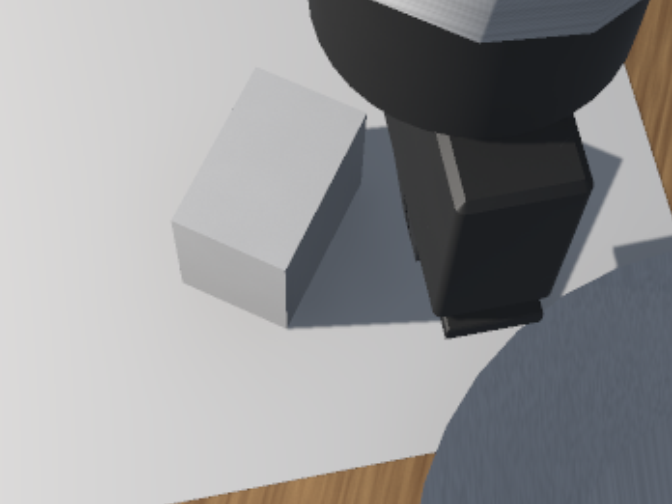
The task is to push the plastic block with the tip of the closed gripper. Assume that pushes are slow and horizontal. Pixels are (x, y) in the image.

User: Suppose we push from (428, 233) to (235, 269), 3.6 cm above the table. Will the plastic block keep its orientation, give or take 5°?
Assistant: No

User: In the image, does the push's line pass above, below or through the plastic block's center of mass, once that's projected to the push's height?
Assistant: Below it

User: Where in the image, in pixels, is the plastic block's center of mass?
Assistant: (271, 200)

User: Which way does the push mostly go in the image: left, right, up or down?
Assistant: left
